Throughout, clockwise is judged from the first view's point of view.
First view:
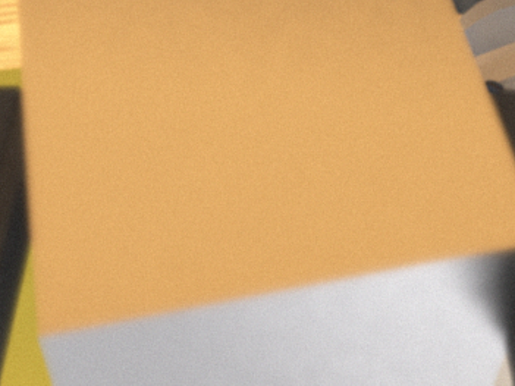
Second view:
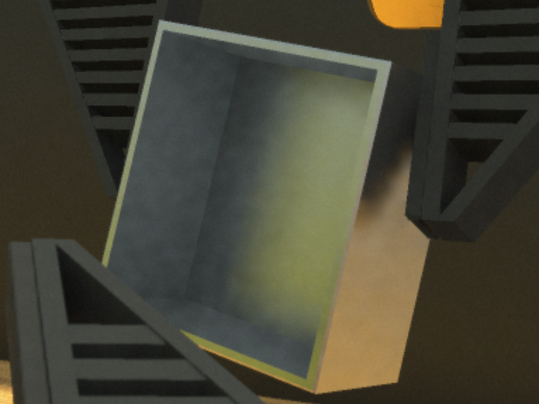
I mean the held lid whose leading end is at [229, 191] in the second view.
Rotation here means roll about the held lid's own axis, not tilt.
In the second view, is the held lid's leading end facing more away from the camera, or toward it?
toward
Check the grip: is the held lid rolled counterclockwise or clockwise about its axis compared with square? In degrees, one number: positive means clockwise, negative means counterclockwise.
-11
